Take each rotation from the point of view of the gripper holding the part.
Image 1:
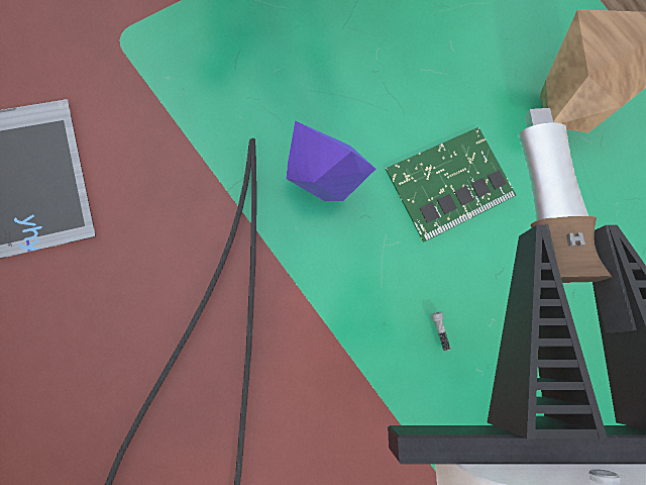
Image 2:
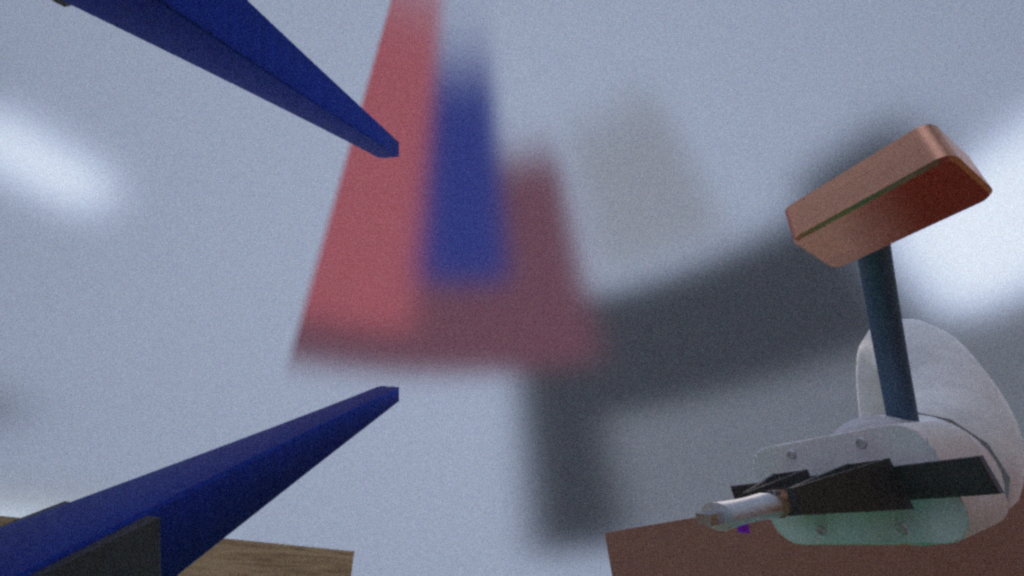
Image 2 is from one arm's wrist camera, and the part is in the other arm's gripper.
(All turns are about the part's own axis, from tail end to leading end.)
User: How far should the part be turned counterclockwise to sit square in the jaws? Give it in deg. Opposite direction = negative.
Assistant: -6.5

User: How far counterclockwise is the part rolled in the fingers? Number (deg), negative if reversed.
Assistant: 6.5

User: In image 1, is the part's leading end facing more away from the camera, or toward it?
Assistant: Away
